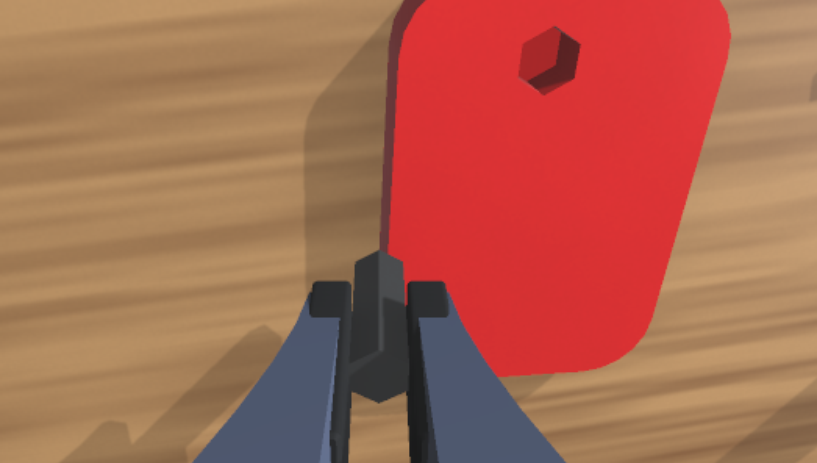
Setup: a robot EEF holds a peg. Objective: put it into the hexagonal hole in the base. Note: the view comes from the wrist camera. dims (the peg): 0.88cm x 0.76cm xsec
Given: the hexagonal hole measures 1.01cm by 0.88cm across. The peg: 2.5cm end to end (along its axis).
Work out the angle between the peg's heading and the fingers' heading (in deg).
0 degrees

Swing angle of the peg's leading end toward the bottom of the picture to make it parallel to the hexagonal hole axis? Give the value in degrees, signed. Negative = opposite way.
0

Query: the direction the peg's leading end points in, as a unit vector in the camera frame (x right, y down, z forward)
[0.00, -0.50, 0.86]

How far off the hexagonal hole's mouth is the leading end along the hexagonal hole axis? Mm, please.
3.7 mm

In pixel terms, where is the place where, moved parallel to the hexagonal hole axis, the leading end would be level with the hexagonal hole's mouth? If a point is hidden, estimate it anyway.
(375, 262)

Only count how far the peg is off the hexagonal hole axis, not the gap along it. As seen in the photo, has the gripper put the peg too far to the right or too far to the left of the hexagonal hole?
It has put it too far to the left.

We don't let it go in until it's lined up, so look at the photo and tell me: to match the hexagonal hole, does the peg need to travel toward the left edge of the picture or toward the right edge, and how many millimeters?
Toward the right edge, 25.5 mm

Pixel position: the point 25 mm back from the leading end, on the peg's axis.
(379, 375)

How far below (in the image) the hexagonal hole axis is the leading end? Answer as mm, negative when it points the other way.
31.7

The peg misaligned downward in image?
Yes

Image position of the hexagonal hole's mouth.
(549, 61)

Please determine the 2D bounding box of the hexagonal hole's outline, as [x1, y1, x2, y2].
[518, 27, 579, 93]

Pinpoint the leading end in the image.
(379, 273)

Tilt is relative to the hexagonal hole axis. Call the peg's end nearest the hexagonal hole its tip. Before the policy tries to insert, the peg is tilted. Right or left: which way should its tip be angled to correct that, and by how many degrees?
Left, 8 degrees

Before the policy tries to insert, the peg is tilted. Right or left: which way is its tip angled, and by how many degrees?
Right, 8 degrees

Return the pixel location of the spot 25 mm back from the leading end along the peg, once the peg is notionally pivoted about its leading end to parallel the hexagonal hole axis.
(407, 375)
